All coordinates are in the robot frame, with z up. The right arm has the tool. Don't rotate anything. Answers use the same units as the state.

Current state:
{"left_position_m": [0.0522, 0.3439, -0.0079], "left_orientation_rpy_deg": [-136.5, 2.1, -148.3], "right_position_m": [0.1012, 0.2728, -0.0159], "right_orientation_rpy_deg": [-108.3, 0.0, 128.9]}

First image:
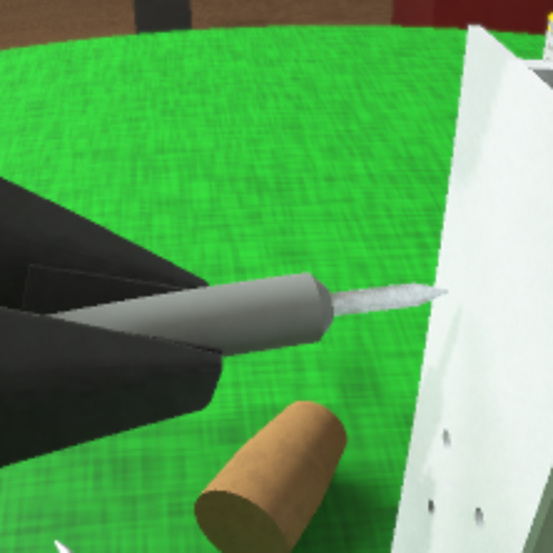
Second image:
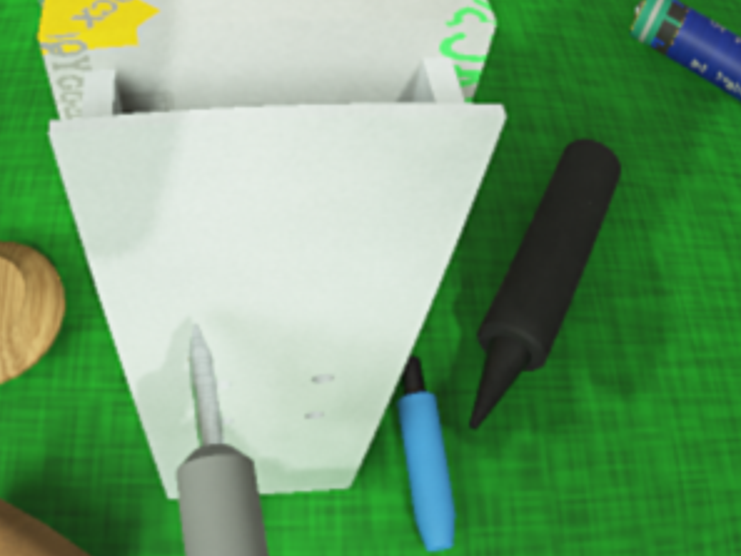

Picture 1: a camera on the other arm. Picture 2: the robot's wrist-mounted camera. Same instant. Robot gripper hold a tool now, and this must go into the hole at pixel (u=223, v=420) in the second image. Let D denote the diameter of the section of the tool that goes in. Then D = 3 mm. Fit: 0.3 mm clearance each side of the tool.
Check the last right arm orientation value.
[-108.3, 0.0, 128.9]
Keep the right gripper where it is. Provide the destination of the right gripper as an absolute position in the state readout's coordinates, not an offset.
[0.1012, 0.2728, -0.0159]
